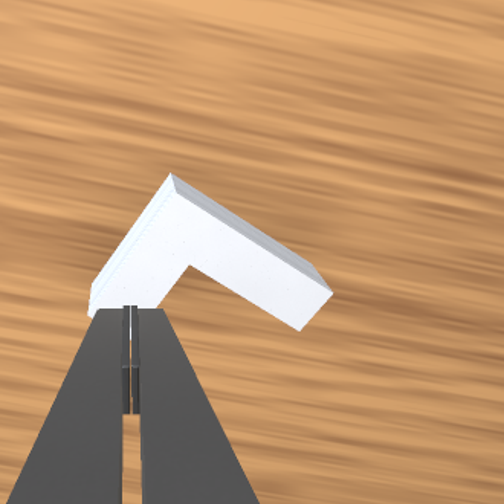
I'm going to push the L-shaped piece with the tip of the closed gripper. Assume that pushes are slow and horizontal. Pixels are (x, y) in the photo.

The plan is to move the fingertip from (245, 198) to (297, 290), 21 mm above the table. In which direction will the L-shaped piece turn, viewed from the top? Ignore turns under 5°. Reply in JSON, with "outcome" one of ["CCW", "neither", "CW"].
{"outcome": "CW"}
